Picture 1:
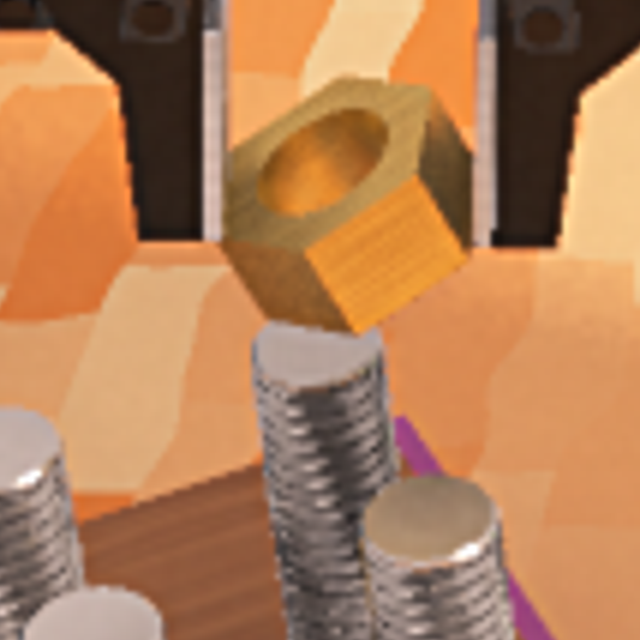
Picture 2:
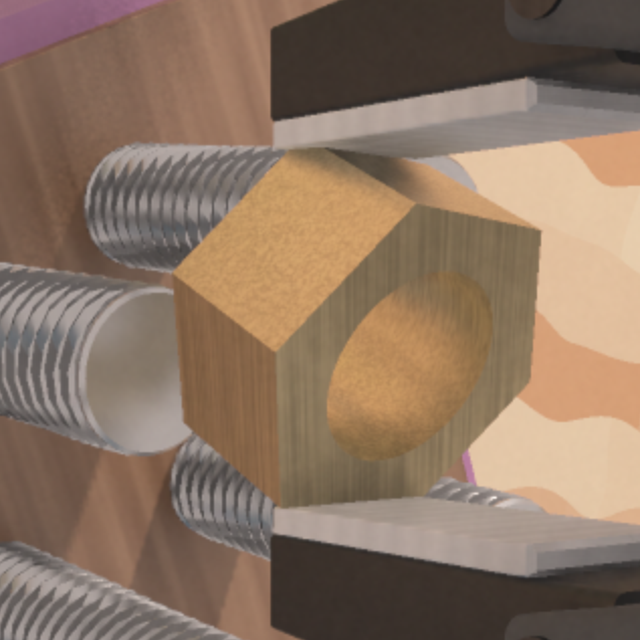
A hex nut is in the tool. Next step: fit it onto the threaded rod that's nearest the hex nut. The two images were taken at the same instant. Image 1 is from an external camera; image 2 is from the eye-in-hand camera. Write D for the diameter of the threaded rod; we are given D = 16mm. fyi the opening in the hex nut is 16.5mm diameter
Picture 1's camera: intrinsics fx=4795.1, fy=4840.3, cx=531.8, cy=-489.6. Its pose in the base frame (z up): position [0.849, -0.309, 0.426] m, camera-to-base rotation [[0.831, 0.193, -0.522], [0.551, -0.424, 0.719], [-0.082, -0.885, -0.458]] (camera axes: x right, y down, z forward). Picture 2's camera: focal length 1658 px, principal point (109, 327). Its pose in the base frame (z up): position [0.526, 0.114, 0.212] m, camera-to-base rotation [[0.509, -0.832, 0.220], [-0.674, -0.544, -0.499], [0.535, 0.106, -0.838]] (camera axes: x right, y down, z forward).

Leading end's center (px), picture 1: (376, 247)
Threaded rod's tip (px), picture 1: (315, 342)
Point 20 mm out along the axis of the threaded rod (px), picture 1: (297, 199)
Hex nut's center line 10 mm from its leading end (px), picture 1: (337, 184)
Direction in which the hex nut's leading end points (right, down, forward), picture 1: [0.43, 0.77, 0.46]
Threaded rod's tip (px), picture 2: (154, 372)
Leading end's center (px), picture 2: (303, 291)
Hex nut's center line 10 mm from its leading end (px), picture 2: (381, 346)
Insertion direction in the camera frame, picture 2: [-0.54, -0.11, 0.84]
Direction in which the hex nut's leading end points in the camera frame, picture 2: [-0.53, -0.45, 0.72]
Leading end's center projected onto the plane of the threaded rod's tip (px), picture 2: (195, 276)
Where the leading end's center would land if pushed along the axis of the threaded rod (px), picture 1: (389, 358)

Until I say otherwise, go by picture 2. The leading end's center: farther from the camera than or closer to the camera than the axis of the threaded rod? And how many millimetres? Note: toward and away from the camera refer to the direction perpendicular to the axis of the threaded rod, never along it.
Farther, 2.6 mm

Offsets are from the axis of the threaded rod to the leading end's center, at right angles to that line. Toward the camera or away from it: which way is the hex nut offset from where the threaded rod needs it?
Away

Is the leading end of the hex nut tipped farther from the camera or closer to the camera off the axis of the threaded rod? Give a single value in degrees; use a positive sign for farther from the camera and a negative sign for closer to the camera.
-7

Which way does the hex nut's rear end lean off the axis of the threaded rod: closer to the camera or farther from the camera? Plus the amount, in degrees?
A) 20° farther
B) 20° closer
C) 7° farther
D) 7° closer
C

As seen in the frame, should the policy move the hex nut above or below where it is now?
Below

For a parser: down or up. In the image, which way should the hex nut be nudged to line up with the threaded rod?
down

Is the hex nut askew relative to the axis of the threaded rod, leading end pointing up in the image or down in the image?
Up

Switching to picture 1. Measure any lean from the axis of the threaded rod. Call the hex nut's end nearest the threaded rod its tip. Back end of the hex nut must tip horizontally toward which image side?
Right
